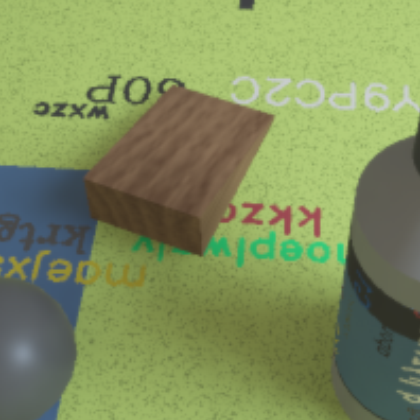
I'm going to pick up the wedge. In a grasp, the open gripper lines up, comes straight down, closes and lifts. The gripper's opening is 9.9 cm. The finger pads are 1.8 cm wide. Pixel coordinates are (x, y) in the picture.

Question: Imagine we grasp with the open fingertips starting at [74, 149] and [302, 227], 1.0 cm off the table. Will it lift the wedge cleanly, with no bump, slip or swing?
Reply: Yes.
